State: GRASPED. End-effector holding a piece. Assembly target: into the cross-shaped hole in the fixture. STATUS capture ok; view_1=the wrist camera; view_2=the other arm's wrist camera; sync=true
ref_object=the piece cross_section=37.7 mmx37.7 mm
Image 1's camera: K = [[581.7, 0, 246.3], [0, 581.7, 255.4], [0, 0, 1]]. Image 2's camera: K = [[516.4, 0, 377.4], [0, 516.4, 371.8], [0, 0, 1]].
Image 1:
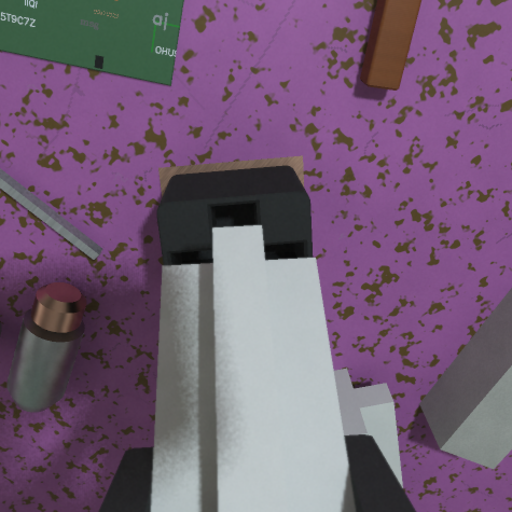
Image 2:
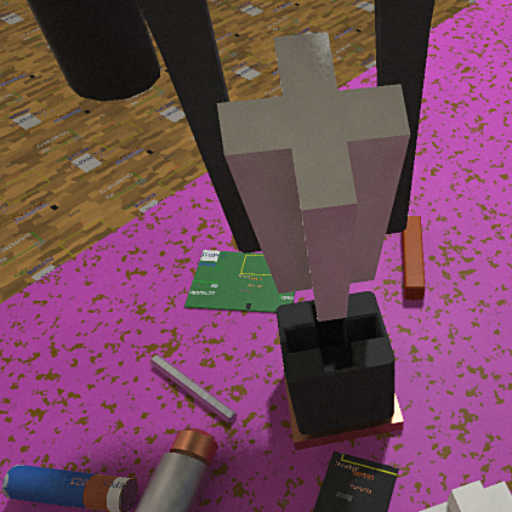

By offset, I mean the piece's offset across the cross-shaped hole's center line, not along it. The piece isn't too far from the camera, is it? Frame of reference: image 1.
No, it isn't.
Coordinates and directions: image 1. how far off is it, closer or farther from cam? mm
closer, 8 mm
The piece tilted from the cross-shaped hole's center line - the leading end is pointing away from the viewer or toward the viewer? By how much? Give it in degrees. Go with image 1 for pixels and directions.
32 degrees toward
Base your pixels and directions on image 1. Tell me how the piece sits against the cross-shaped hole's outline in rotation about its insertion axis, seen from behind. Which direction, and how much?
Clockwise, 2 degrees
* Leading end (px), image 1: (239,275)
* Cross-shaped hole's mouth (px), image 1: (239,269)
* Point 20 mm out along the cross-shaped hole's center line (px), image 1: (240,296)
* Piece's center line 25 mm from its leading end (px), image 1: (244,364)
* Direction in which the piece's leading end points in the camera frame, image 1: [-0.05, -0.79, 0.61]
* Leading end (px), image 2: (324,273)
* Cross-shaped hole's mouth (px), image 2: (332,332)
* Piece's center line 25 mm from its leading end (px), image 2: (323,250)
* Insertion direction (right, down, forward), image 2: [0.02, 0.63, 0.78]
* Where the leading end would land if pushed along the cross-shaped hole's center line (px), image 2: (330,318)
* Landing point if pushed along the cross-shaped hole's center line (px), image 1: (237,243)
